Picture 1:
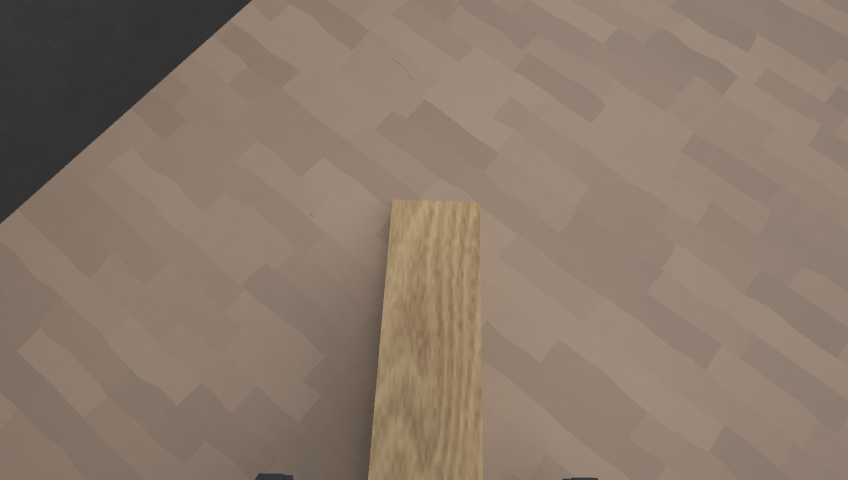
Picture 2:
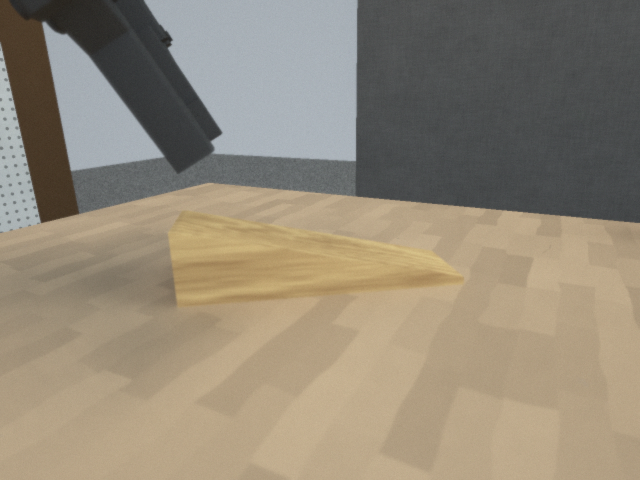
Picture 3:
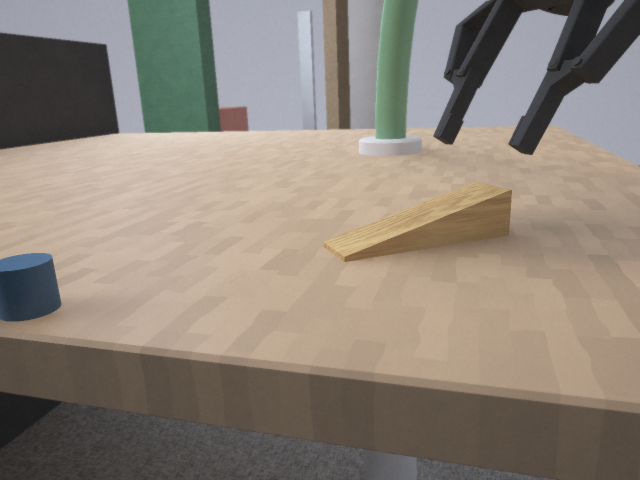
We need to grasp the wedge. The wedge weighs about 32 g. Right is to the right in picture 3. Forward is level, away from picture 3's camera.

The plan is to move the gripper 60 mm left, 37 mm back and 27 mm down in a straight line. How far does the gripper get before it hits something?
All the way
